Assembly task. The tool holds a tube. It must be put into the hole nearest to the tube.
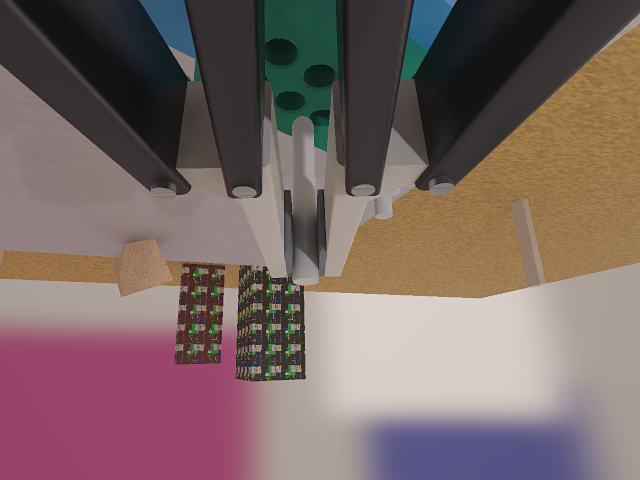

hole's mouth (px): [290, 102]
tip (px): [302, 119]
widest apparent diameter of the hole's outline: 30 px
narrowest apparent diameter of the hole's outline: 20 px
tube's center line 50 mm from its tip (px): [304, 234]
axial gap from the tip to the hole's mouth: 10 mm
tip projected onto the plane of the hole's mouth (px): [302, 98]
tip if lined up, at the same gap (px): [290, 123]
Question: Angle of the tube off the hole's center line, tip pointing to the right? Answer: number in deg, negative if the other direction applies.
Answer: 0
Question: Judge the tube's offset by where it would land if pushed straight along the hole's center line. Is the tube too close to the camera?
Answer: Yes.
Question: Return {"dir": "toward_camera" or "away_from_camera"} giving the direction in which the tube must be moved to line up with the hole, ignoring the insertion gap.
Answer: {"dir": "away_from_camera"}
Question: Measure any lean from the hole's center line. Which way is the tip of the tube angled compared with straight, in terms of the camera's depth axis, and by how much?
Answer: Away from the camera, 5°
